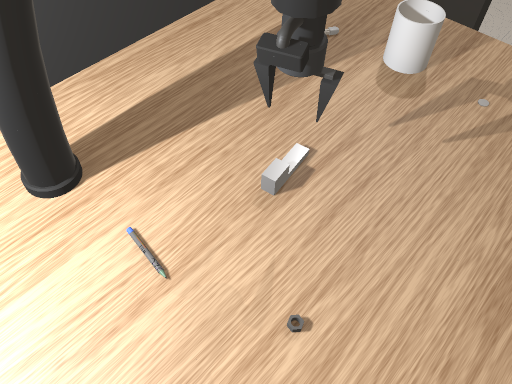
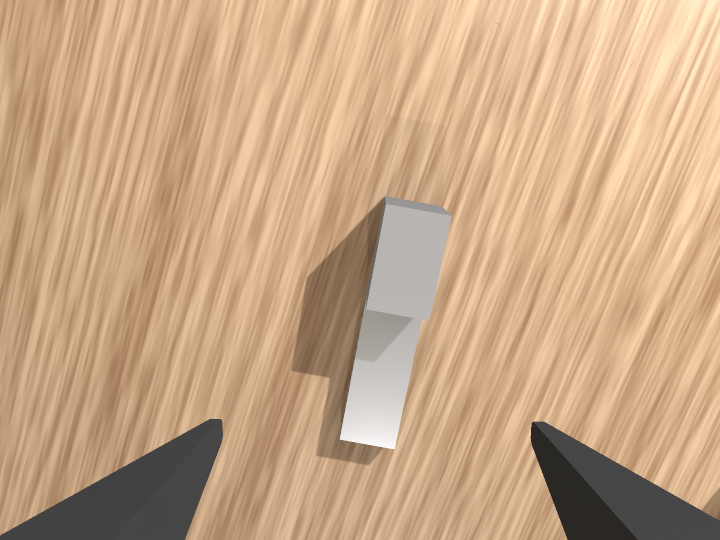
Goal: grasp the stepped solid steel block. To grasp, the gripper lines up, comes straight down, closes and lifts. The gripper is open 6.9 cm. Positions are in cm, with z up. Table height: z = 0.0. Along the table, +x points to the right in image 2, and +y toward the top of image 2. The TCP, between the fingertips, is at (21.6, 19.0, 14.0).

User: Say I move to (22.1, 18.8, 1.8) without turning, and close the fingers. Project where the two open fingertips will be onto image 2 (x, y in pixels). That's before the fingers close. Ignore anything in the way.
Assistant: (305, 302) and (470, 302)

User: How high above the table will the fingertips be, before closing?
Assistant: 1.8 cm

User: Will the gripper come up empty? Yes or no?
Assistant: No

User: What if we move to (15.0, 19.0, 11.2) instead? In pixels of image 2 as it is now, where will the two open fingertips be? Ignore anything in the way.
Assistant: (6, 378) and (258, 379)

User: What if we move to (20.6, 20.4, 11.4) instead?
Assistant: (209, 332) and (472, 333)

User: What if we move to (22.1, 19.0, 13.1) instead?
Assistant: (252, 411) and (542, 413)

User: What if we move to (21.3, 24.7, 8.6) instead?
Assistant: (251, 164) and (487, 163)
